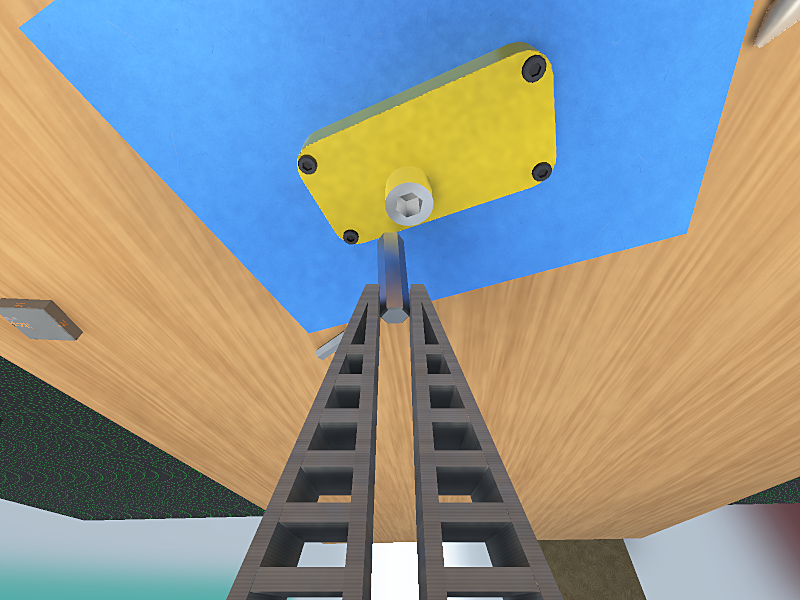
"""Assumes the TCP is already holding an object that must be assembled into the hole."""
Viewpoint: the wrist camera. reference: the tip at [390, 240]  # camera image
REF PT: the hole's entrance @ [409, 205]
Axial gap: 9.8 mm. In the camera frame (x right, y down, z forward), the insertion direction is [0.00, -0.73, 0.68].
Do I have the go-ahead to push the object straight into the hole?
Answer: Not yet. Swing the object's tail end 3° left and 6° to the near side, pivoting on its tip. Turn it 22° counterclockwise, as seen from its tail end. Shift the object 7 mm right and 8 mm to the near side. Then guide it straight in.
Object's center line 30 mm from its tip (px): [394, 309]
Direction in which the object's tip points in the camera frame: [-0.05, -0.80, 0.60]
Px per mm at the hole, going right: 2.8
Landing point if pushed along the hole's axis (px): [390, 224]
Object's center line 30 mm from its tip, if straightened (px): [389, 302]
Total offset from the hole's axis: 10 mm
